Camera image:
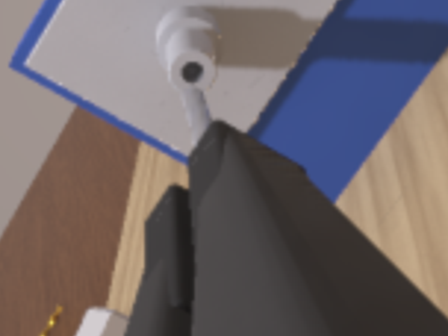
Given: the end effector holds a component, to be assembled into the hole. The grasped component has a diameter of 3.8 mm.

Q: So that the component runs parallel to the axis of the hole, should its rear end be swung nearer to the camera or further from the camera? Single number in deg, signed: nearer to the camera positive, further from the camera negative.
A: 2
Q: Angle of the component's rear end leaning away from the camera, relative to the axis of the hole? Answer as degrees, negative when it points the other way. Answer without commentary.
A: 2
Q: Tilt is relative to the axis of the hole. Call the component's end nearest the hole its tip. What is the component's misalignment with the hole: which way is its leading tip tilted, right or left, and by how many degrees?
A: Left, 4 degrees
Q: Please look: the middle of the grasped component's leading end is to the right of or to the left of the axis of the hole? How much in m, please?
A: 0.001 m left
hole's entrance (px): (192, 72)
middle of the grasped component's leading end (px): (192, 96)
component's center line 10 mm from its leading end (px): (199, 119)
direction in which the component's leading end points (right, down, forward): [-0.09, -0.30, 0.95]
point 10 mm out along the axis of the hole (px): (195, 91)
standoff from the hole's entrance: 0.012 m
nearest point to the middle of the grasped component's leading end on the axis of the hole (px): (195, 95)
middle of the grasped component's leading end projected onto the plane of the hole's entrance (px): (189, 73)
